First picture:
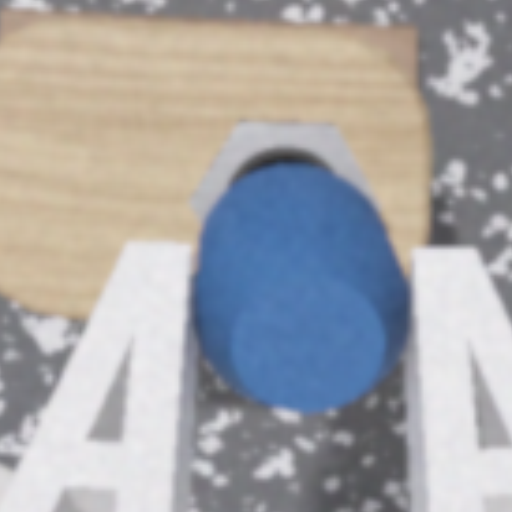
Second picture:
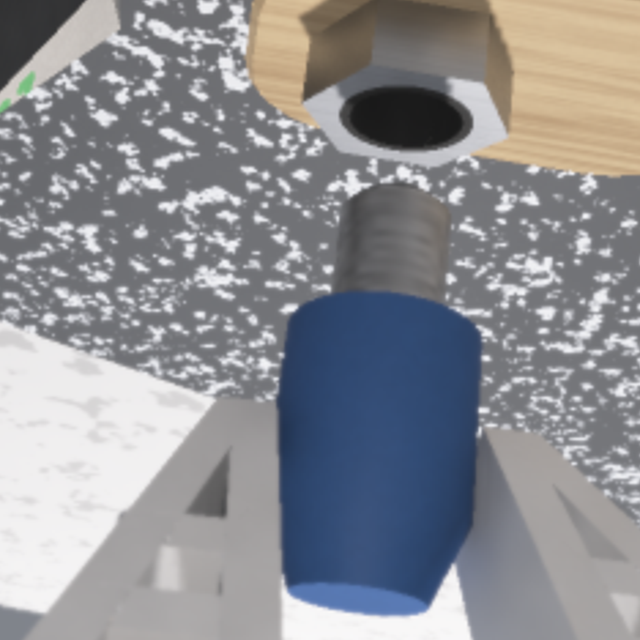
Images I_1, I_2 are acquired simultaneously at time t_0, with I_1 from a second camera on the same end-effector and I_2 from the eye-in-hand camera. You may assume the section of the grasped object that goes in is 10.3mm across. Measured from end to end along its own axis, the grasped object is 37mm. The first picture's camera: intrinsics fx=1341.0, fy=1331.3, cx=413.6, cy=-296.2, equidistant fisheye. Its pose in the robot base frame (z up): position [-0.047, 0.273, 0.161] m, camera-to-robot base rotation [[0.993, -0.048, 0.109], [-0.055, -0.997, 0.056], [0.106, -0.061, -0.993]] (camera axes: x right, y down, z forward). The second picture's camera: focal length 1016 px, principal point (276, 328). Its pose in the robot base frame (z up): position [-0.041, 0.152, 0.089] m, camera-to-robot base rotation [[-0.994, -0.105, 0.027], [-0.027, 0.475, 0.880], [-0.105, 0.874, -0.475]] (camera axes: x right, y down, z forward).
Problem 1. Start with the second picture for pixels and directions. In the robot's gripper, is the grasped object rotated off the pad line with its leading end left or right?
right
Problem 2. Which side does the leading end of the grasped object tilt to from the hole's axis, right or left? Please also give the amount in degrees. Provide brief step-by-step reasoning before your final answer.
Leading end at (396, 203)
30 mm back along its center line: (366, 514)
If it were straight, that would be at (363, 525)
The difference has a component of 1.5 px right
At about 12.06 px/mm, that's 1.5 / 12.06 = 0.1 mm
Its rear end leans asin(0.1 / 30) = 0° that way
Answer: 0 deg
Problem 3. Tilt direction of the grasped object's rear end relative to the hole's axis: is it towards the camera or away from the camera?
towards
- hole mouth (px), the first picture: (285, 205)
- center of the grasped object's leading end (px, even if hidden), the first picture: (287, 214)
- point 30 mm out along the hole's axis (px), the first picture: (292, 241)
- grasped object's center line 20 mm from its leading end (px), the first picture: (296, 275)
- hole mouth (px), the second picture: (405, 120)
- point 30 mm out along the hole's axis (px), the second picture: (374, 425)
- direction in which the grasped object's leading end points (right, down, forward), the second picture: [0.13, -0.89, 0.43]
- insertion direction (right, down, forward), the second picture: [0.13, -0.95, 0.28]
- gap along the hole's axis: 8.7 mm
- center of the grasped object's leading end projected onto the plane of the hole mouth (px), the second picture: (405, 120)
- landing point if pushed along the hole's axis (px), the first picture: (286, 206)
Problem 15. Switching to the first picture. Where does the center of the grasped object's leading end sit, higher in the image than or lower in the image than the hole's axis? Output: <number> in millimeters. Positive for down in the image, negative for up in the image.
0.0
